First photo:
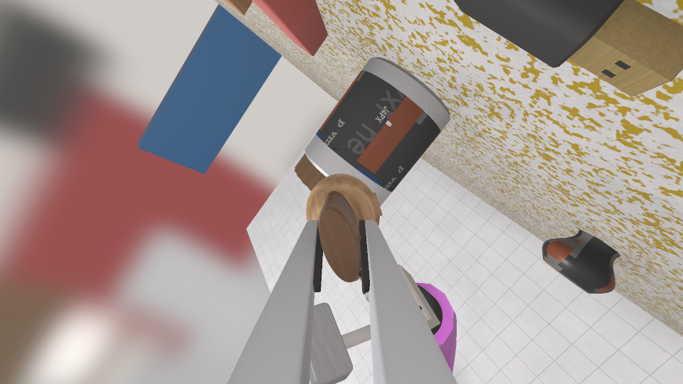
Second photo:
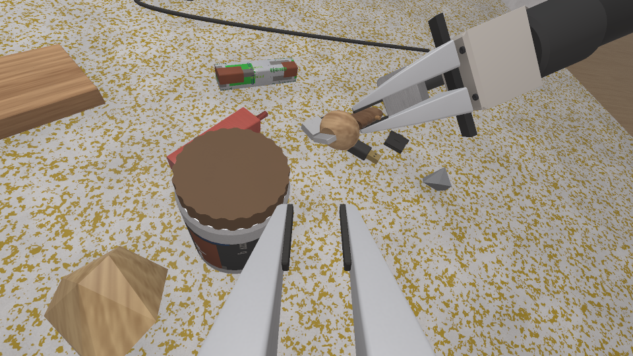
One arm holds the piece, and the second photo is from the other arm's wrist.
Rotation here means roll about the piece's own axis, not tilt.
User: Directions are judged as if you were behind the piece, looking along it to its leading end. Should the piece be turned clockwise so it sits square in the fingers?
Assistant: yes
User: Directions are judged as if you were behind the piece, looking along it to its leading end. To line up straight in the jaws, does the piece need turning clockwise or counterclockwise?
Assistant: clockwise
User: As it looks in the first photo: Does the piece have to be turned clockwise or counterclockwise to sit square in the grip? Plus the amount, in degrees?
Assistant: clockwise, 18.0°
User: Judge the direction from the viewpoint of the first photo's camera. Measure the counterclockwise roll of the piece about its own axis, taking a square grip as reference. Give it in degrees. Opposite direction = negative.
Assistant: 18.0
